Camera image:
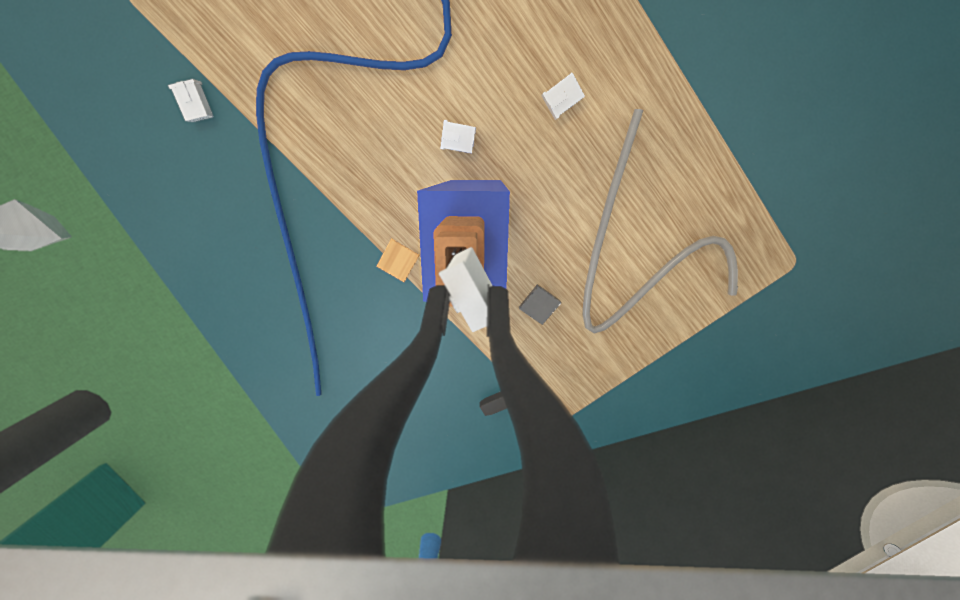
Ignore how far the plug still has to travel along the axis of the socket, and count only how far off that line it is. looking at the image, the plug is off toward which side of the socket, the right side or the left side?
the right side
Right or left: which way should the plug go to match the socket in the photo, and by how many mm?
Left, 6 mm
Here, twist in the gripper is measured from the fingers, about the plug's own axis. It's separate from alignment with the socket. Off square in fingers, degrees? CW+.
-28°
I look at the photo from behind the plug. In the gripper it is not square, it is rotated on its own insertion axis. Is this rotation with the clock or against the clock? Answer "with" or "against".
against
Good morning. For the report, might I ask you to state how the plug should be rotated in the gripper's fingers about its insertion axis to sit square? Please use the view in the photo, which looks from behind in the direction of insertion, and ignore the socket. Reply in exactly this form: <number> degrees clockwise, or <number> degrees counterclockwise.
28 degrees clockwise
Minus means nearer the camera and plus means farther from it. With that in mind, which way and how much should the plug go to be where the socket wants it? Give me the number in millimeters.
+2 mm
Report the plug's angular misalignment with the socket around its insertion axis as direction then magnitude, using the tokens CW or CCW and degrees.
CCW 28
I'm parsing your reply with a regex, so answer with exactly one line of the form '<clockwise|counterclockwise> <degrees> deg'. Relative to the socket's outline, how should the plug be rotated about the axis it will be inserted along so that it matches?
clockwise 28 deg
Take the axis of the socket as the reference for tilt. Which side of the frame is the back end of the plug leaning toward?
Left
